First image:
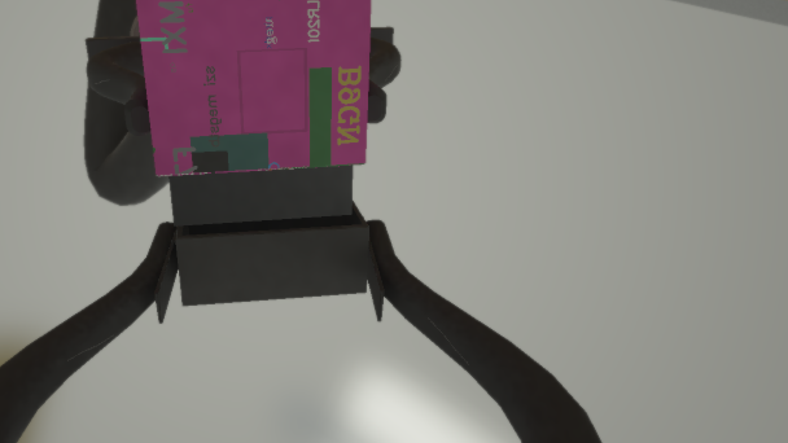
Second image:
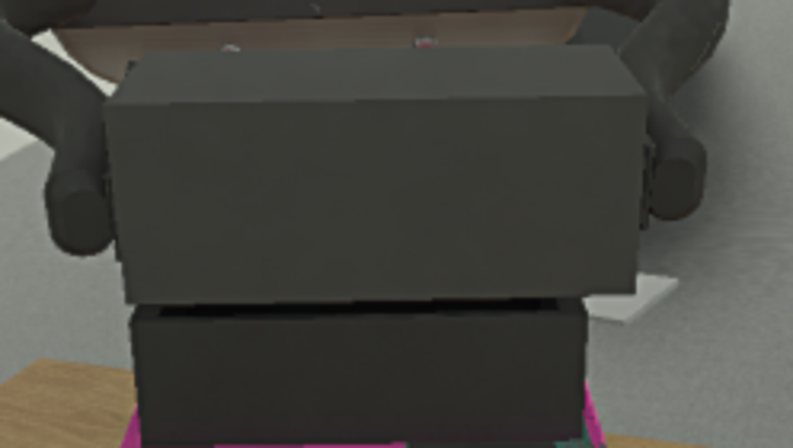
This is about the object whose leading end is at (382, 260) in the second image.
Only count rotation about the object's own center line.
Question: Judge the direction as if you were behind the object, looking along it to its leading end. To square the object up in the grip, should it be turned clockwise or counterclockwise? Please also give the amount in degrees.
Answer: Counterclockwise, 6°
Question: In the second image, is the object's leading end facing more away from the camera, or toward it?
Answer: Away
